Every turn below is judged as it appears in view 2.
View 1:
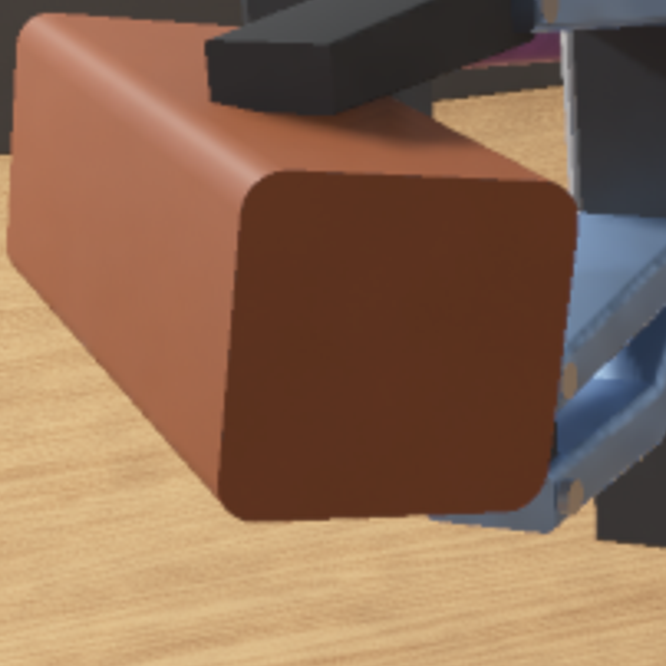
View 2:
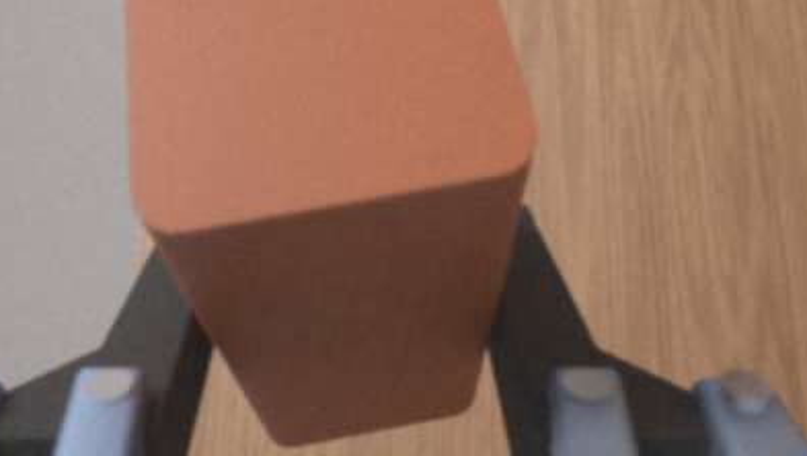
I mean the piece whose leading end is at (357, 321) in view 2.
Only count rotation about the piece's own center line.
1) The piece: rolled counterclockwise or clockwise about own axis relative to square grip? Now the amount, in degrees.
10° counterclockwise
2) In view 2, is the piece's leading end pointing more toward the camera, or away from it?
Away
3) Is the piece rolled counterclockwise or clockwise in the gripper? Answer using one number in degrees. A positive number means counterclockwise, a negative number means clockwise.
10
